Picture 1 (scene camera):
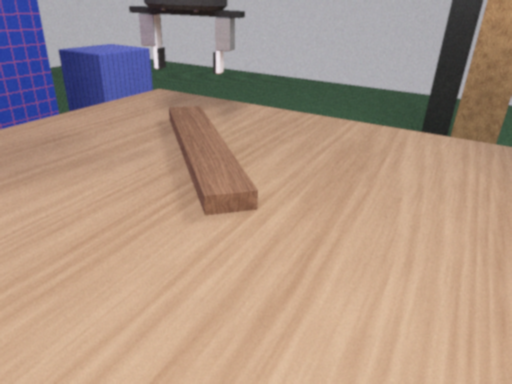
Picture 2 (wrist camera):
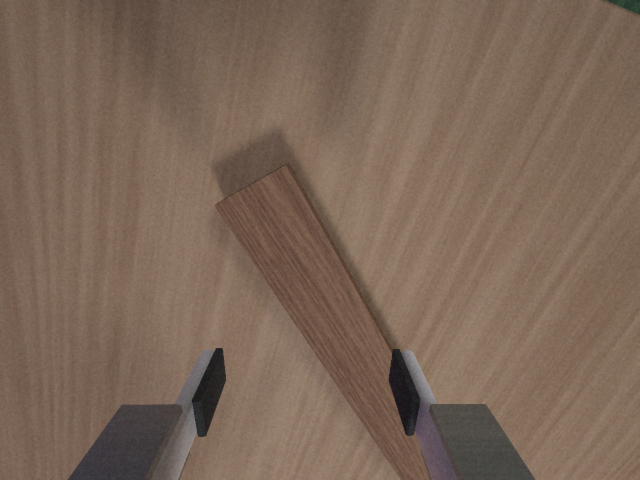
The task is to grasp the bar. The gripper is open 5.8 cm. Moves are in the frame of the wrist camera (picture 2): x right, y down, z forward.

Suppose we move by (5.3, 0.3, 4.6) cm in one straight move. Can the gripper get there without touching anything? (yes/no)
yes

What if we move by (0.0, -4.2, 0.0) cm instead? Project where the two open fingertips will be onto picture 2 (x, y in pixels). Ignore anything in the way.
(225, 243) and (390, 246)

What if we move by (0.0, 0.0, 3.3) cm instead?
(249, 332) and (372, 333)

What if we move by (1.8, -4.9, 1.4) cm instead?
(281, 225) and (425, 227)

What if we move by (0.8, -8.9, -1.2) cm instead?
(236, 90) and (423, 96)

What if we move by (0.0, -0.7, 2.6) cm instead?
(245, 321) and (375, 322)

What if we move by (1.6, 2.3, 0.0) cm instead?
(272, 428) and (436, 428)
